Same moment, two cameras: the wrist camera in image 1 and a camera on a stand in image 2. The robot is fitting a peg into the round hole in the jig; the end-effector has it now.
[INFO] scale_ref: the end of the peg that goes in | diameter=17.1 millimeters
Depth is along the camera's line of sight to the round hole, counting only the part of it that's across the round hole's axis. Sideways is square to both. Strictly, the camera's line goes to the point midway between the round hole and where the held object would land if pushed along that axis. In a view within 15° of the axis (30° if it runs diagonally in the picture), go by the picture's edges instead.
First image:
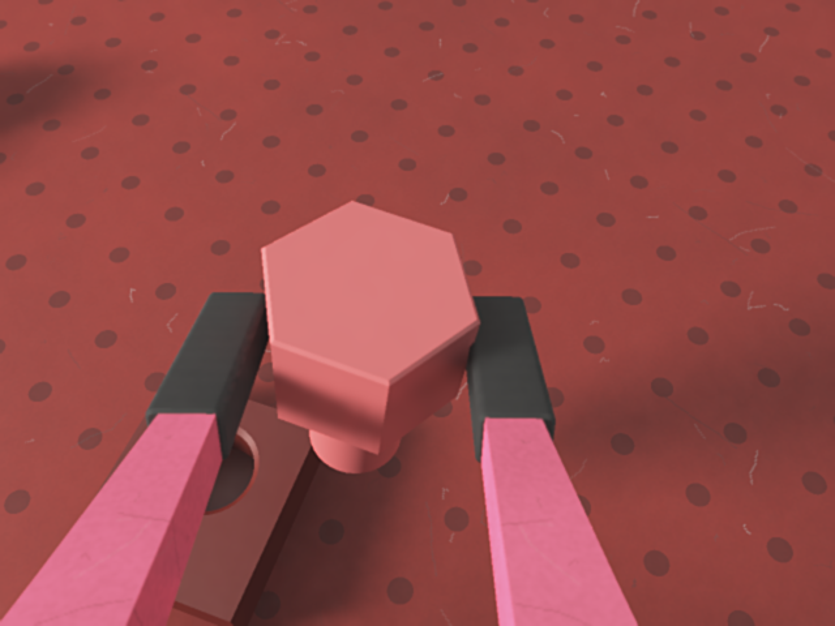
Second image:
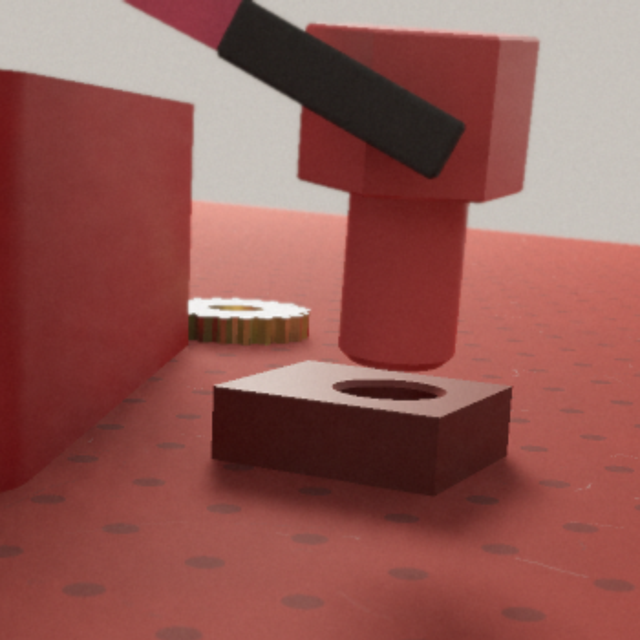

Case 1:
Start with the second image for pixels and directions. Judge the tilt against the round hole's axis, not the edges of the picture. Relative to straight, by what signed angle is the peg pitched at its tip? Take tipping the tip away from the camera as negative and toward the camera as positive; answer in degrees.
-6°
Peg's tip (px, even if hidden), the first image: (355, 434)
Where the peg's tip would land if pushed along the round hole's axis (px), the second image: (391, 424)
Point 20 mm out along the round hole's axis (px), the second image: (396, 271)
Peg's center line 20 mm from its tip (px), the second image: (407, 223)
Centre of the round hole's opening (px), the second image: (389, 389)
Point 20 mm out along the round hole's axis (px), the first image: (183, 422)
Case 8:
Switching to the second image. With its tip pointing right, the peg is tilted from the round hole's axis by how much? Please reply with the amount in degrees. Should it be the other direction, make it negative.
-1
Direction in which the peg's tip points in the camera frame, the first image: [-0.11, 0.58, 0.81]
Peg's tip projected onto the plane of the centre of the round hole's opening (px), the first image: (358, 454)
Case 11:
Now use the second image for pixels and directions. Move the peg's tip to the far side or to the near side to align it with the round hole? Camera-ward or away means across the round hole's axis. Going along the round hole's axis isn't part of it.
Far side
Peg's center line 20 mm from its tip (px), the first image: (360, 380)
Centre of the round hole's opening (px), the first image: (209, 466)
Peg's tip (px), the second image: (395, 359)
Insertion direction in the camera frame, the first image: [-0.01, 0.56, 0.83]
